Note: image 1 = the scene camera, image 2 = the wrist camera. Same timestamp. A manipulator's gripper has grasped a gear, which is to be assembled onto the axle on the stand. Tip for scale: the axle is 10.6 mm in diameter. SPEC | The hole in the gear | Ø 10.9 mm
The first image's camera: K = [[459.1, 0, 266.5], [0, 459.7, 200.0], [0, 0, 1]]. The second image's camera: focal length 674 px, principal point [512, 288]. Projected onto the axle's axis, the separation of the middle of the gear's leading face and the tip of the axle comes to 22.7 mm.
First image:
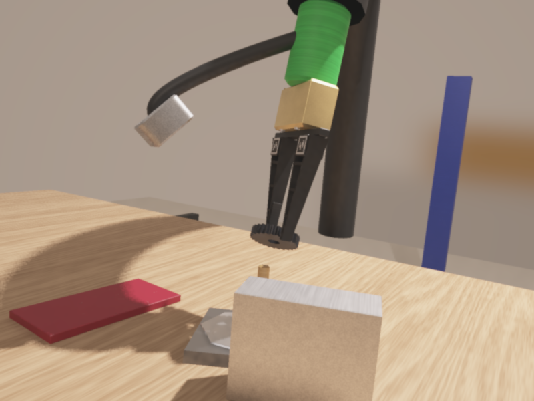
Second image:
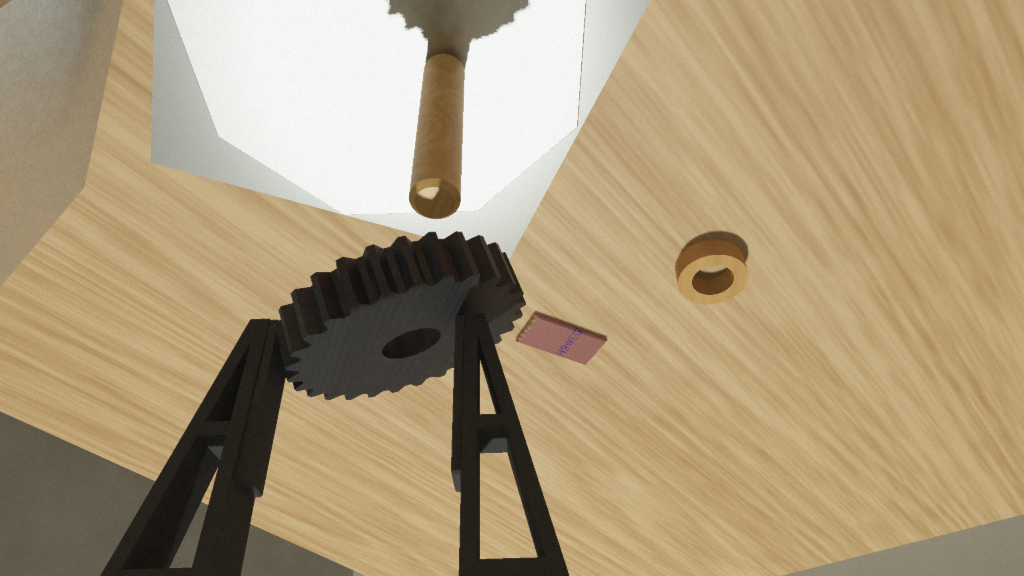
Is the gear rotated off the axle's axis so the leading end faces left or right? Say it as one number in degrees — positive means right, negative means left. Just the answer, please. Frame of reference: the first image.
-8.4
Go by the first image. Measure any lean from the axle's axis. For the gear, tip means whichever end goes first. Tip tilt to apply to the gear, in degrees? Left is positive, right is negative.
-8.4°
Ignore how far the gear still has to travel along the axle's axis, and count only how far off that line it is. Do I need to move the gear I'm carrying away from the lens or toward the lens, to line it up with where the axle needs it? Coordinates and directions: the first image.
I need to move it away from the lens.
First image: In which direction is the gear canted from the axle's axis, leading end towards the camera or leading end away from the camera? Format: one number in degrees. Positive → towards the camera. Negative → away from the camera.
24.5
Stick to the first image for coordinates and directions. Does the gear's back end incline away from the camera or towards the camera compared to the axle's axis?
Away
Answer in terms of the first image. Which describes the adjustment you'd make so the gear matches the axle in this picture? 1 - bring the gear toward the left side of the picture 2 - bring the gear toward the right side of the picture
1
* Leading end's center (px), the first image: [273, 241]
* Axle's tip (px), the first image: [264, 265]
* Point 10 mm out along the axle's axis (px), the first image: [265, 254]
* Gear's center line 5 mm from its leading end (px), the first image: [275, 236]
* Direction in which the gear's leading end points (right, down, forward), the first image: [-0.23, 0.91, -0.35]
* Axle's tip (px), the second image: [434, 203]
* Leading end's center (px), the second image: [397, 303]
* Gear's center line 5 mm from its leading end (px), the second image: [405, 326]
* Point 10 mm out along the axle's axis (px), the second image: [432, 236]
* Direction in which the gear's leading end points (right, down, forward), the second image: [-0.36, -0.83, 0.41]
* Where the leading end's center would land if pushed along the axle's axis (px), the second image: [407, 222]
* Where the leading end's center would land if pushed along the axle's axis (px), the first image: [271, 267]
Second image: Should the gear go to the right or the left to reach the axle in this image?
The right
